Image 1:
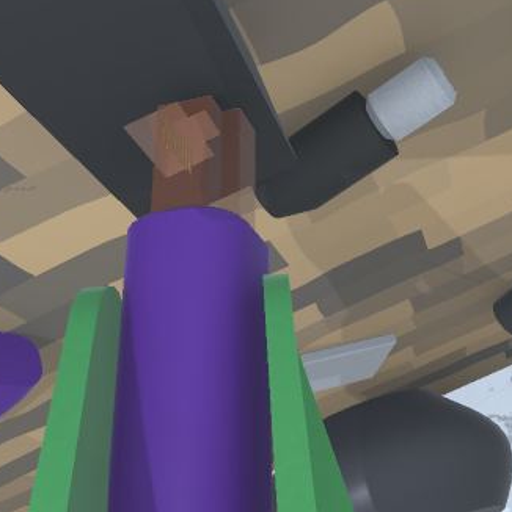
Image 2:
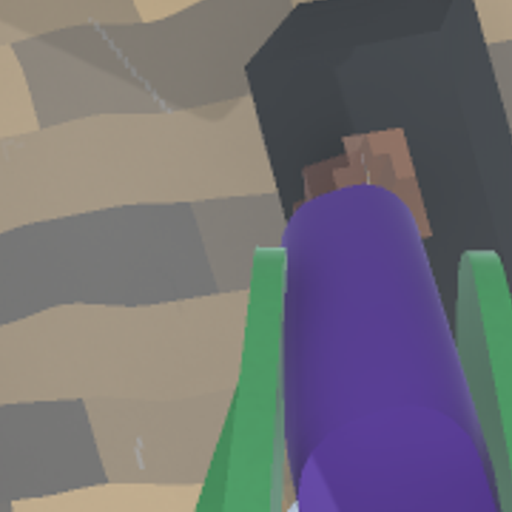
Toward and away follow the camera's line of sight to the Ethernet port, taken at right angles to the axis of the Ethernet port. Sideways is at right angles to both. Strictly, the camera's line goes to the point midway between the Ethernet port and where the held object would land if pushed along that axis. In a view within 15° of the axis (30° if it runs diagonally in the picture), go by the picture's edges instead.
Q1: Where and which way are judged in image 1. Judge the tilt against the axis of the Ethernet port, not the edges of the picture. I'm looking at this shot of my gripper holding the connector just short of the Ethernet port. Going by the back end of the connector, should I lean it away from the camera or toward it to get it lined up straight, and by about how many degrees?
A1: Toward the camera, 5°
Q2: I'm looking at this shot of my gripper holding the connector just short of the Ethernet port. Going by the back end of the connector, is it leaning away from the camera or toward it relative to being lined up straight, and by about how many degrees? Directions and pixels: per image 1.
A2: Away from the camera, 5°
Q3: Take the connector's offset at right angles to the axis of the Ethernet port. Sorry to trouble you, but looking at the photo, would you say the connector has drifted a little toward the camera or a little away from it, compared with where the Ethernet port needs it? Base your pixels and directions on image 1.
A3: toward
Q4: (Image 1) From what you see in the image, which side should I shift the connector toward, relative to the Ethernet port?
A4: The left
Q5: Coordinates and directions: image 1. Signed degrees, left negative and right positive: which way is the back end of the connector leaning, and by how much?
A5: -18°
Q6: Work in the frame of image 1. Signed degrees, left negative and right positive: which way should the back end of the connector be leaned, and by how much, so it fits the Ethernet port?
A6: +18°
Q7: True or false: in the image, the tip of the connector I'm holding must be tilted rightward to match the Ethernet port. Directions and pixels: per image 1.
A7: False
